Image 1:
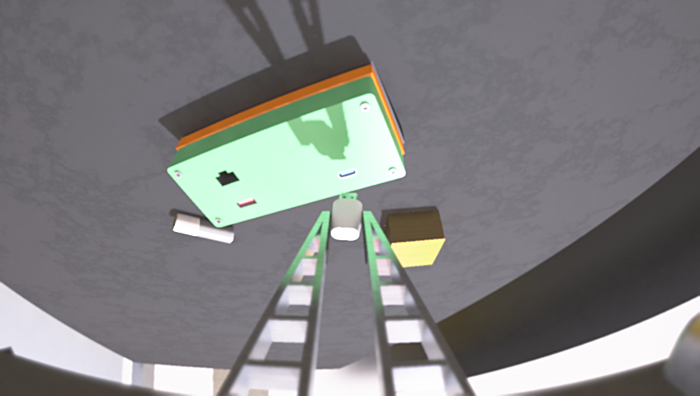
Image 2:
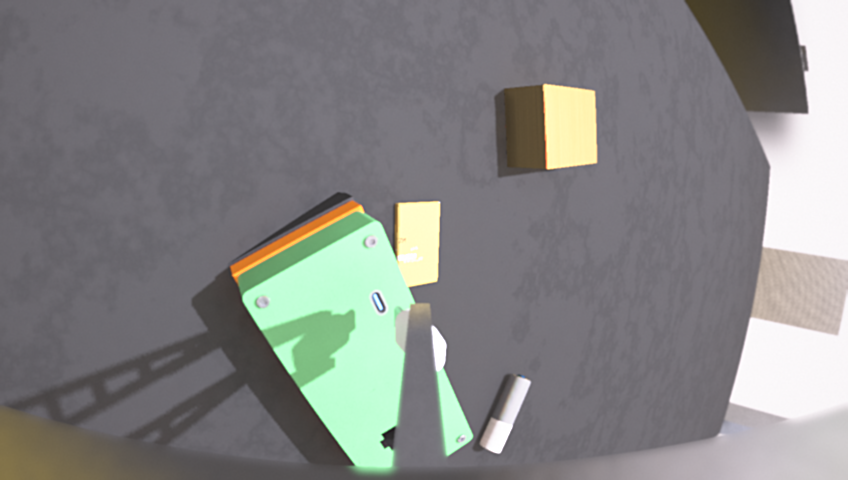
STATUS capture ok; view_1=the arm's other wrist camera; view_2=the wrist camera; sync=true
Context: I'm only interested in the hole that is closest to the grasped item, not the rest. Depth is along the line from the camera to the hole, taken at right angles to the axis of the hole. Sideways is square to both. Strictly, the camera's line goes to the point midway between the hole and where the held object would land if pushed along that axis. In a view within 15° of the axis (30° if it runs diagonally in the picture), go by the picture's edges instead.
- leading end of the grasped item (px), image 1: (348, 194)
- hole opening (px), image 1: (347, 173)
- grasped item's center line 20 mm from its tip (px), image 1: (345, 225)
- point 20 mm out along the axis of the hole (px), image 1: (346, 201)
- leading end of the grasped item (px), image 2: (397, 316)
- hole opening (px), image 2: (378, 302)
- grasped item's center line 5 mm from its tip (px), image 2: (403, 324)
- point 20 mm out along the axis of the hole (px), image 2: (403, 327)
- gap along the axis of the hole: 14.3 mm
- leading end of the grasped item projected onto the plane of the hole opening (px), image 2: (380, 300)
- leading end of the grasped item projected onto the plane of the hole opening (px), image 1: (349, 174)
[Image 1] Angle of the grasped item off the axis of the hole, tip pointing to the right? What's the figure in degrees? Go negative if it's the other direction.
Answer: 3
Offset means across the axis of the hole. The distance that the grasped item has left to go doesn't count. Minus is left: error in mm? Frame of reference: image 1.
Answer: 1.0 mm
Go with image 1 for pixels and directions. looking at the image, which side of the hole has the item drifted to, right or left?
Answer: right
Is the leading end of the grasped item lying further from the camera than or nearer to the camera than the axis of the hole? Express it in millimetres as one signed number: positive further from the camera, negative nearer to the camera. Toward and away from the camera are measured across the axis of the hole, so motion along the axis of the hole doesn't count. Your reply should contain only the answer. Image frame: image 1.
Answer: 0.6
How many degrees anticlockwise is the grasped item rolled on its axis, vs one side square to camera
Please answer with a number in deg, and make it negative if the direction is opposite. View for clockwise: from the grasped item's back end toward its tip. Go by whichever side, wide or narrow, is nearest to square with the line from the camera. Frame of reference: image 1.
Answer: 4
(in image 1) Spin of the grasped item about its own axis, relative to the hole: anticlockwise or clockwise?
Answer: clockwise
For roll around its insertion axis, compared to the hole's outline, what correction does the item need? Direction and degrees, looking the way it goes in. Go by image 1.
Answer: Counterclockwise 22°
